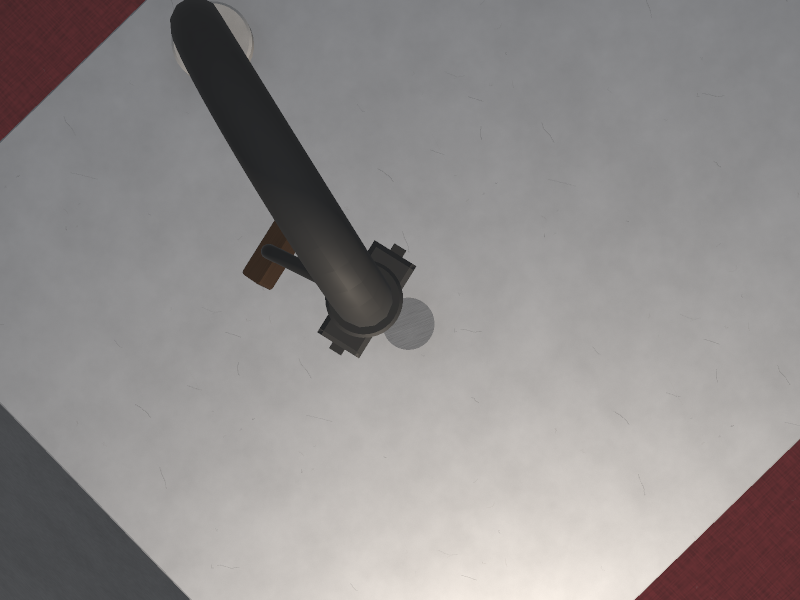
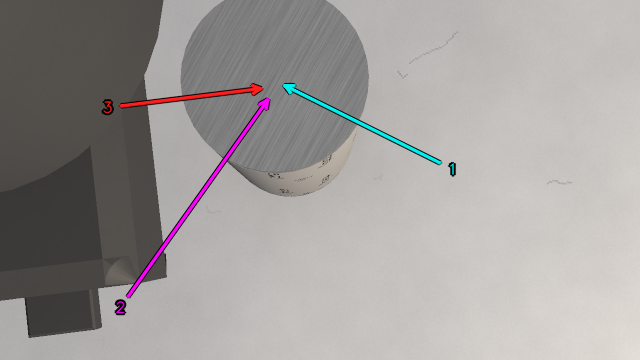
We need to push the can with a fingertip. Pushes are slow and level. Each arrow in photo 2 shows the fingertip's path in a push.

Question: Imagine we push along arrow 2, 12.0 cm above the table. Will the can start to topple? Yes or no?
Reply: Yes
